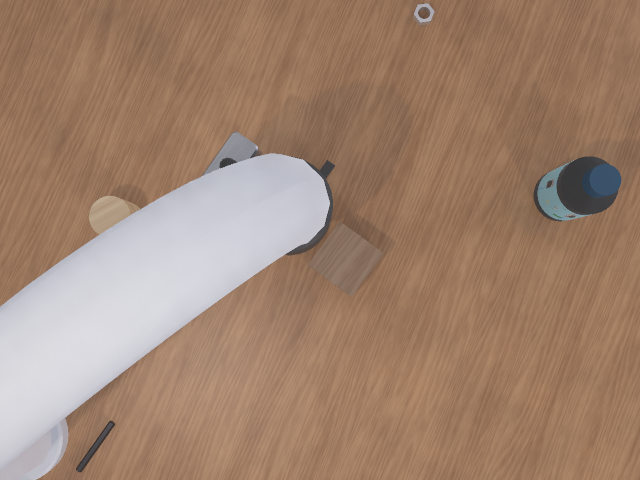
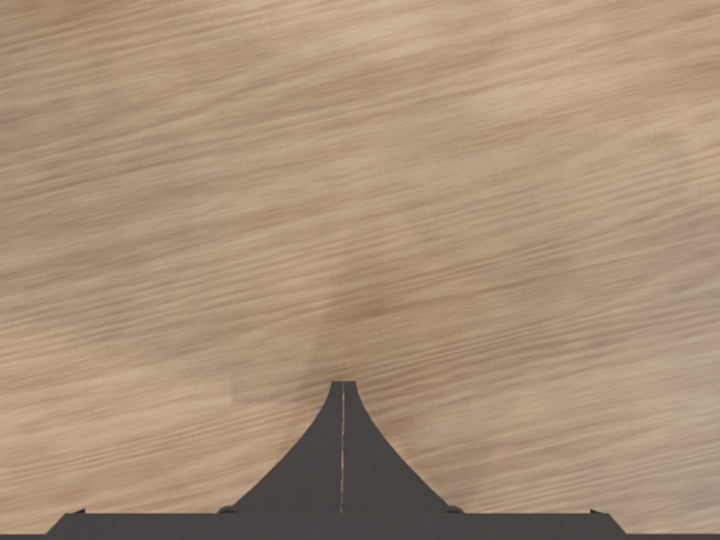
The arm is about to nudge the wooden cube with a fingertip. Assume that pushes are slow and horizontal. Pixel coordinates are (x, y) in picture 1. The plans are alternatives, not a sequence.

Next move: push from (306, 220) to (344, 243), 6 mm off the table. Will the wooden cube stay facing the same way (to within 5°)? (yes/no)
no

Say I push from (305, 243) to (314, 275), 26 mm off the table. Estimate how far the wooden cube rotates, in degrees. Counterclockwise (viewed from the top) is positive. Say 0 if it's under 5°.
22

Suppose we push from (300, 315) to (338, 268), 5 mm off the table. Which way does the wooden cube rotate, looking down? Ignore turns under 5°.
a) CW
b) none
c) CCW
b

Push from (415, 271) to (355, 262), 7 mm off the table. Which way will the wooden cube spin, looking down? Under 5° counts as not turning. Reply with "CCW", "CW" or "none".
none

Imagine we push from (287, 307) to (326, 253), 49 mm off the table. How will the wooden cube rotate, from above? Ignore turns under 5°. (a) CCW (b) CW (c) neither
b

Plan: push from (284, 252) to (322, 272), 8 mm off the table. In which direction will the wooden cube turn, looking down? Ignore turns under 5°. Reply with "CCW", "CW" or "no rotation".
CCW

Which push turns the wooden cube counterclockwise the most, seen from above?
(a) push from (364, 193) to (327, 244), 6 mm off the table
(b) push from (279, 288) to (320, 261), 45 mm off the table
(a)

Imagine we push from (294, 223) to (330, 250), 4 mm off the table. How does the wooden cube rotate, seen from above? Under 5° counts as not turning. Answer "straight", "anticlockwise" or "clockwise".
straight

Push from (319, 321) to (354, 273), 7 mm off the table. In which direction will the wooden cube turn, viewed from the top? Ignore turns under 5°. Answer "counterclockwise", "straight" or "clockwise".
counterclockwise
